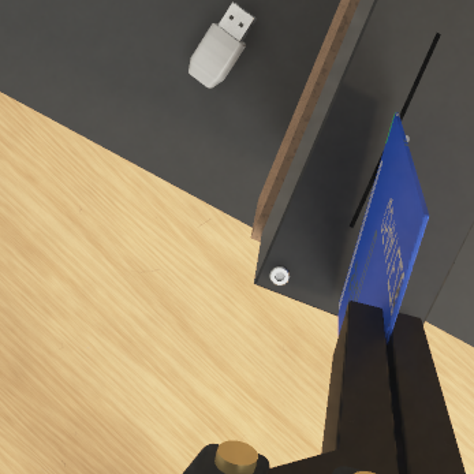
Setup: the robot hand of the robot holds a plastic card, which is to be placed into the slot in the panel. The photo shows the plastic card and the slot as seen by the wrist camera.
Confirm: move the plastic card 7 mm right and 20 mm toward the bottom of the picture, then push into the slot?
No. That move goes the wrong way. Swing the plastic card's rear end 3° right, pivoting on its tip. Turn it 8° clockwise, as seen from its rear end. Move the plastic card 7 mm right and 20 mm toward the top of the picture. Then slide it straight in.
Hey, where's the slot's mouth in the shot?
[393, 133]
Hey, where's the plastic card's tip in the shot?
[367, 211]
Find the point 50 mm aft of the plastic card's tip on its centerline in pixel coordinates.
[372, 283]
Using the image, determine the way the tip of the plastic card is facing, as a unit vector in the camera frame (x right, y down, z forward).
[0.01, -0.35, 0.94]
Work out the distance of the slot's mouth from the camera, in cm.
22.4 cm
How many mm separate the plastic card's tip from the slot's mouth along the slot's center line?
Unclear when looking along the axis: roughly 0 to 14 mm. A look from the side would settle it.
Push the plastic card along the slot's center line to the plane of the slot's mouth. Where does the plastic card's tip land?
[366, 208]
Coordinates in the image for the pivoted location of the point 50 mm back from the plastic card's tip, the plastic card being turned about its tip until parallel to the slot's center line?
[384, 277]
